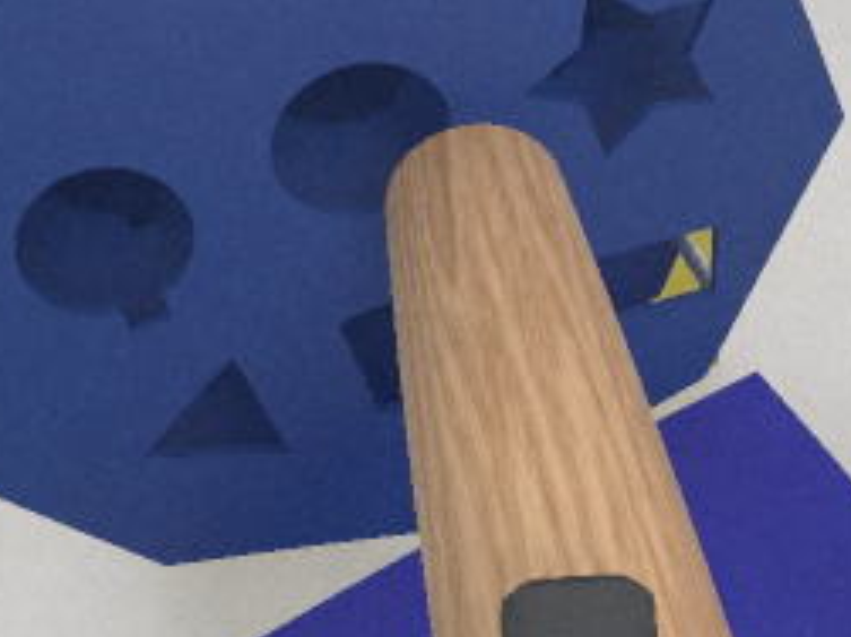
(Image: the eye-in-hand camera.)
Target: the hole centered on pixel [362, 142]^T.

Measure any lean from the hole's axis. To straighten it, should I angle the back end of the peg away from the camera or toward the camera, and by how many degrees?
Away from the camera, 7 degrees
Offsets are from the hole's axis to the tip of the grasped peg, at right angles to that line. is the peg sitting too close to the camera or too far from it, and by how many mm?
too far from the camera, 14.4 mm
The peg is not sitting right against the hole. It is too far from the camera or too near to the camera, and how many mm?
Too far from the camera, by 14.4 mm.
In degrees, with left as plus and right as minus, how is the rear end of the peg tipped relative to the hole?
+5°
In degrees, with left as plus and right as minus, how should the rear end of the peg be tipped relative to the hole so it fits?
-5°
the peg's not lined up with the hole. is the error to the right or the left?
to the right
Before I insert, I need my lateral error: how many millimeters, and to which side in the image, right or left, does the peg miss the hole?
14.9 mm, right
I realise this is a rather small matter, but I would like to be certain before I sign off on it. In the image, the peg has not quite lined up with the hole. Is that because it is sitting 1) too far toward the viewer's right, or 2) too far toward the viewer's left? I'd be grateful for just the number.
1
